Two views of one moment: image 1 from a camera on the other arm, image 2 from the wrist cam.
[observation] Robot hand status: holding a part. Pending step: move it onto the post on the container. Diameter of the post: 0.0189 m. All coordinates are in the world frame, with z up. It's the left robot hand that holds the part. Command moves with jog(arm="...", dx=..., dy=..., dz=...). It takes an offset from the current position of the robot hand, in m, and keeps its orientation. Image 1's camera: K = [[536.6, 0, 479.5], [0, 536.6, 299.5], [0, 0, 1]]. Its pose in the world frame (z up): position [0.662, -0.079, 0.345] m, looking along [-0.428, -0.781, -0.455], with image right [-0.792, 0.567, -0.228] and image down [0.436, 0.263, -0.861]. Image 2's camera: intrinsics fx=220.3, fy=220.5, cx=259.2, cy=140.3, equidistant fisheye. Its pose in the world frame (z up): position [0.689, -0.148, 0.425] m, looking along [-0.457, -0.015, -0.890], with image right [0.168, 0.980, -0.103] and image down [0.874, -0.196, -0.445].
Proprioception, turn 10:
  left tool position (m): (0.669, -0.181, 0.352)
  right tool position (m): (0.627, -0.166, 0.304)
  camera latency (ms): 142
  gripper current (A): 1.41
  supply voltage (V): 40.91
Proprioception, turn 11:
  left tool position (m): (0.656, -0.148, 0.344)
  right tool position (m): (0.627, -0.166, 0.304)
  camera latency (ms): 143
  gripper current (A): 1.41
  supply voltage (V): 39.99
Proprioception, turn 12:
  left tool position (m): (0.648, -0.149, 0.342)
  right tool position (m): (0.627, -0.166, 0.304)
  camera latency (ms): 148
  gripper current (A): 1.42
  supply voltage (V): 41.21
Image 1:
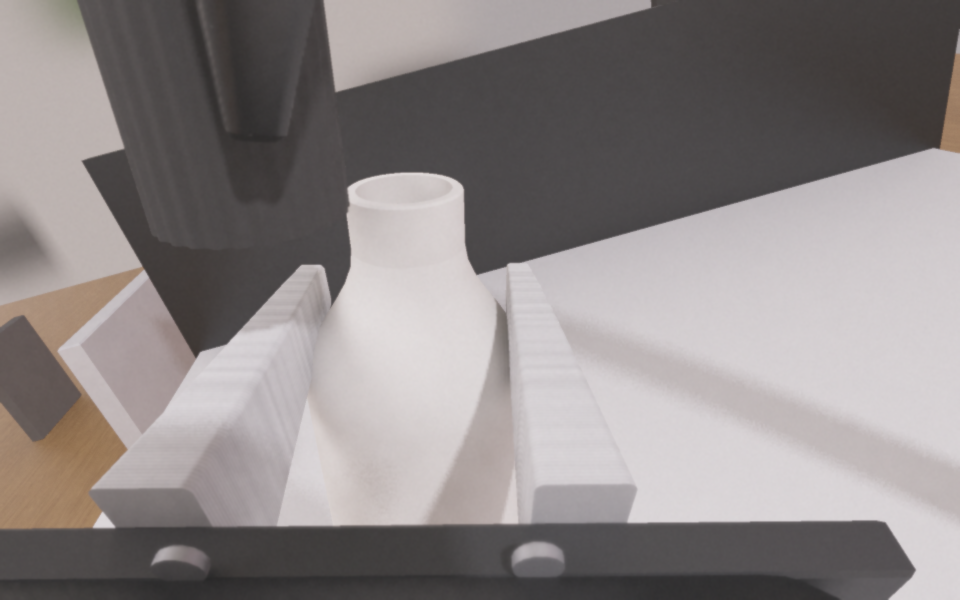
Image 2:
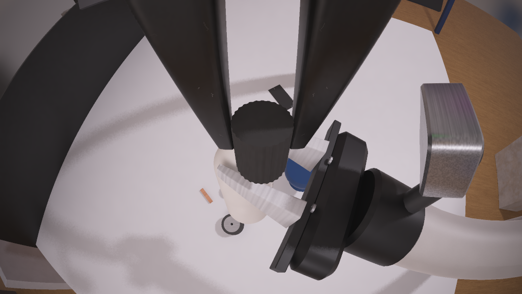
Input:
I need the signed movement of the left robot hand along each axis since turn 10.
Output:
(-0.021, 0.032, -0.010)
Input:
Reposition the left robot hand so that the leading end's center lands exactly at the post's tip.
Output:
jog(arm="left", dx=-0.024, dy=-0.007, dz=-0.006)
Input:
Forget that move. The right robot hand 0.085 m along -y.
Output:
jog(arm="right", dx=0.000, dy=-0.085, dz=0.000)
